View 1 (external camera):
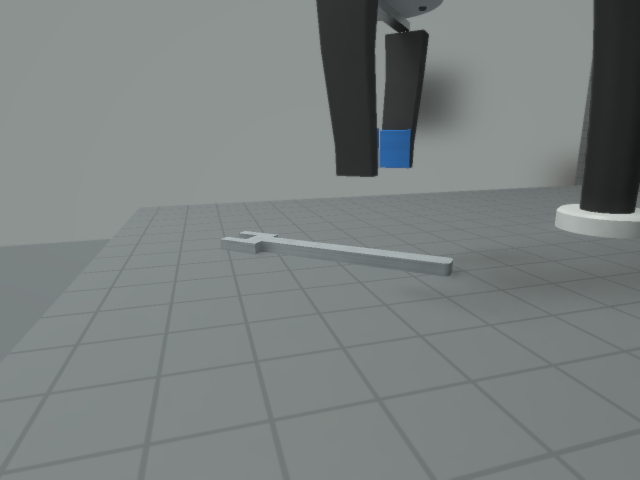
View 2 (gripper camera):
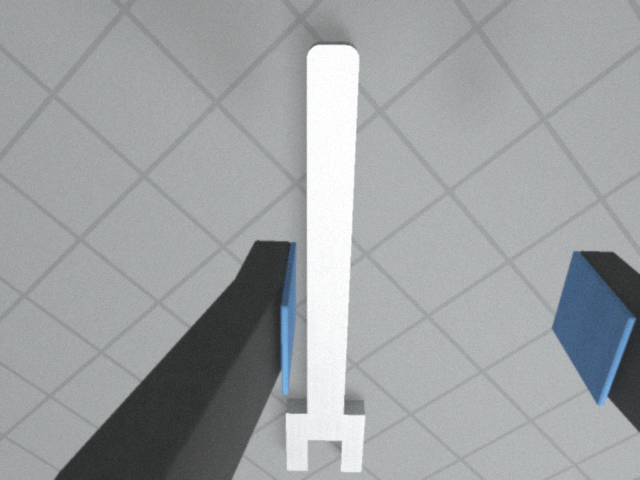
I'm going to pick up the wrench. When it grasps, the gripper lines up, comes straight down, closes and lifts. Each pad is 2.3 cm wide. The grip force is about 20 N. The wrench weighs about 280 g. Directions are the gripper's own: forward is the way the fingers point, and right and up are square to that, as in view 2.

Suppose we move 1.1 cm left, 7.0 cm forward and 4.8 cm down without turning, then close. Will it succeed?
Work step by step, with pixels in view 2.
Open fingertips: [279, 289] and [441, 295]
Their height above the table: 0.4 cm
Way in: clear.
The fingers overlap it by 0.6 cm from their tips.
Width at the pads: 1.7 cm
Once gripped, the pads press on it head-on.
Weight: about 280 g
Center of mass: [327, 315], 1.1 cm horizontally from the middle of where it's gripped
The pads can hold that.
Answer: Yes.

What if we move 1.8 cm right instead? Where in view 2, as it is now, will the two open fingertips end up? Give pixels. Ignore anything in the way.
[368, 284] and [634, 293]
